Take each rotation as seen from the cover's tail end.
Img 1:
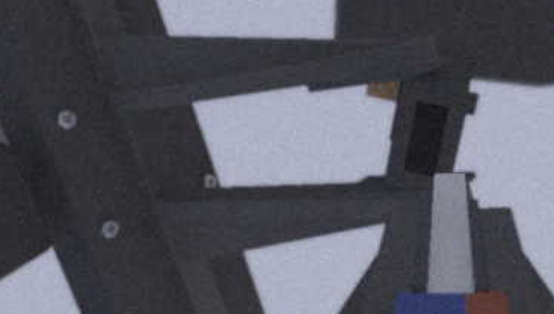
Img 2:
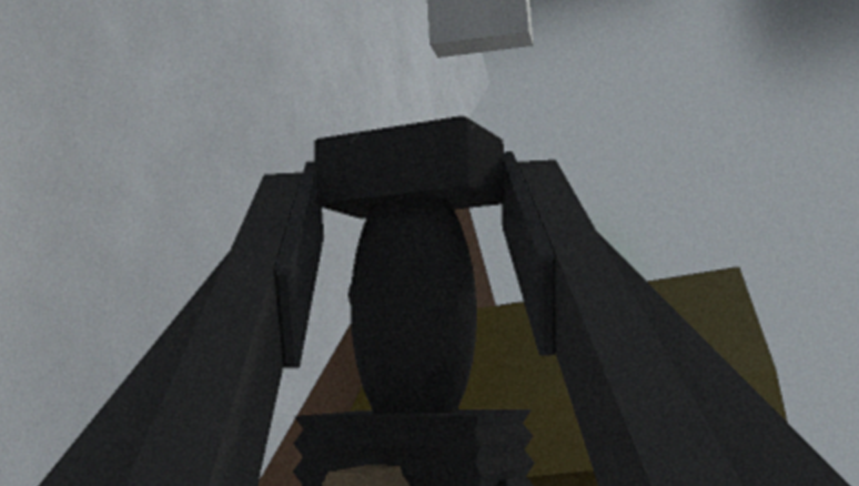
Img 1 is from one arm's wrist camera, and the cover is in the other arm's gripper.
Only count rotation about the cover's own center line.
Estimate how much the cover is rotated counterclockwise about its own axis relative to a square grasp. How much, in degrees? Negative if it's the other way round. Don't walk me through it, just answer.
26

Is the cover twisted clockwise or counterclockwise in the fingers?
counterclockwise
